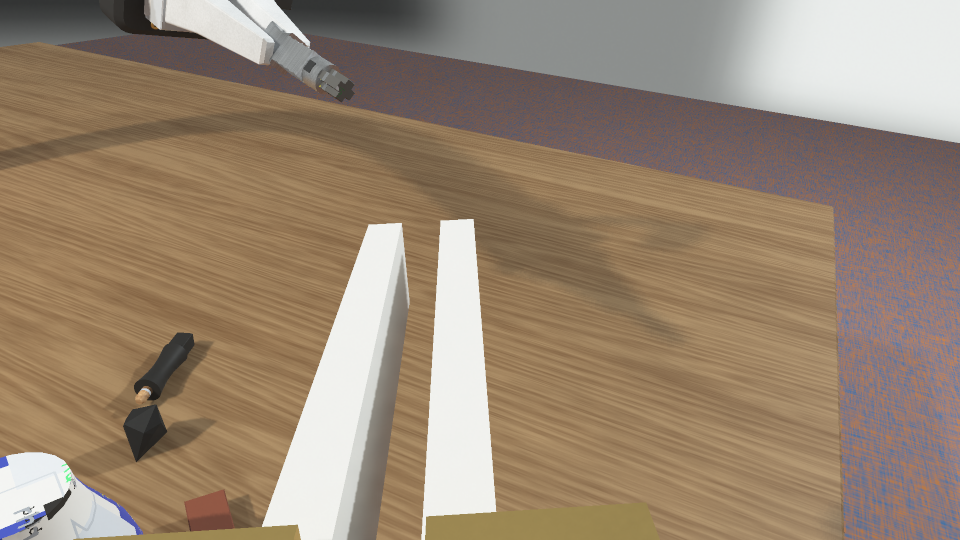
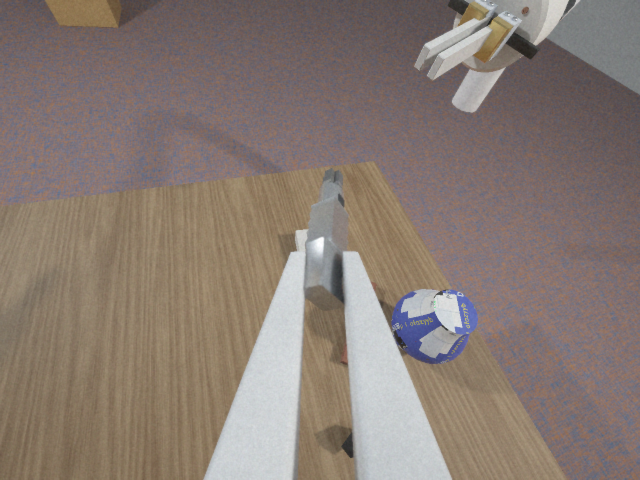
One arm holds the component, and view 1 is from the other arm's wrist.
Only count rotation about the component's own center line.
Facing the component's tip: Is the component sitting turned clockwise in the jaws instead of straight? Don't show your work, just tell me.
Yes
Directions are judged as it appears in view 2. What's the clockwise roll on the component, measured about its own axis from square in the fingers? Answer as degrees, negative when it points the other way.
-32
